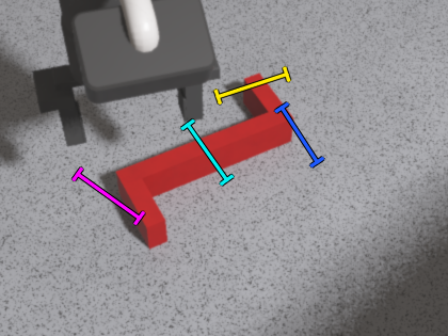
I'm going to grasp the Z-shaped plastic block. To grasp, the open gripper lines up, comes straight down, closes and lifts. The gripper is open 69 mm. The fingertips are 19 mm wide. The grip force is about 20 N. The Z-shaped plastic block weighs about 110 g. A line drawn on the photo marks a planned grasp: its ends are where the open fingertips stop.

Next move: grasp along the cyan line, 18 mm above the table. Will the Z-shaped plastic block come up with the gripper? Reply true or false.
true
